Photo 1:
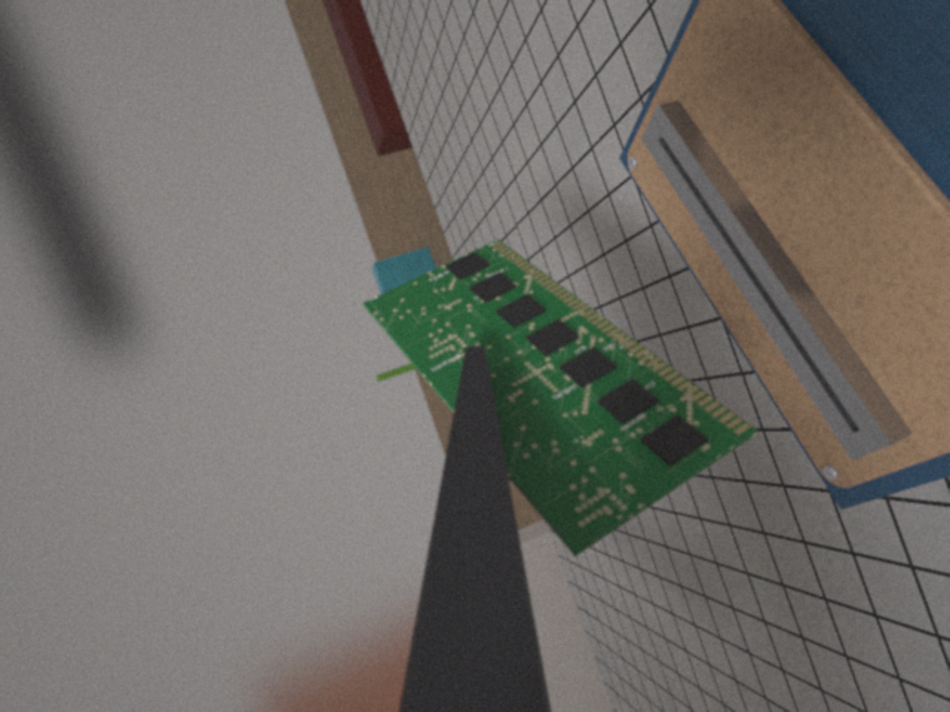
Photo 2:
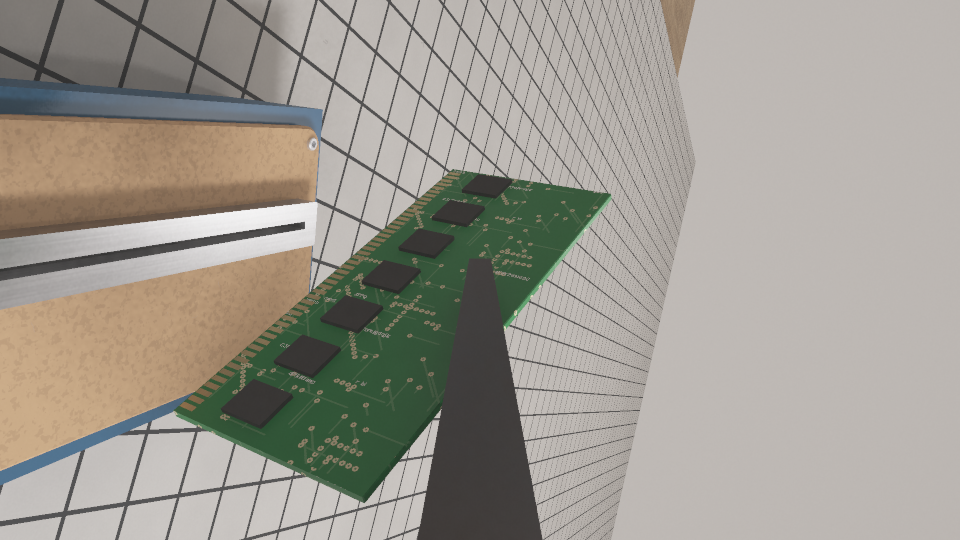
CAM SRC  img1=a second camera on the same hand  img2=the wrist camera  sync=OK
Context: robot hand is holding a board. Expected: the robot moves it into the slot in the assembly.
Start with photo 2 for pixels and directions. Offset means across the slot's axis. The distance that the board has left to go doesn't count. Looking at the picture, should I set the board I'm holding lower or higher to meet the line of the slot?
lower
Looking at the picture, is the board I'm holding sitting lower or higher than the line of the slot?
higher
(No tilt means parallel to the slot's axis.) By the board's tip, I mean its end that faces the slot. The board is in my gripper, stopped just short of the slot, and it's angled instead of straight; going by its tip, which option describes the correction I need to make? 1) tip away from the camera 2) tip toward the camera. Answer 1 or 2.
2
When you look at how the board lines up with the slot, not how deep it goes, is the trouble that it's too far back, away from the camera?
Yes
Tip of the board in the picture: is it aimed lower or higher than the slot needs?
higher
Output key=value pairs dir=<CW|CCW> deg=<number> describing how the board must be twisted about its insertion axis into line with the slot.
dir=CW deg=27
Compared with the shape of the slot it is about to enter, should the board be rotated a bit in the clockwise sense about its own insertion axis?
Yes
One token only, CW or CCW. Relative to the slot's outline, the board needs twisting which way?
CW
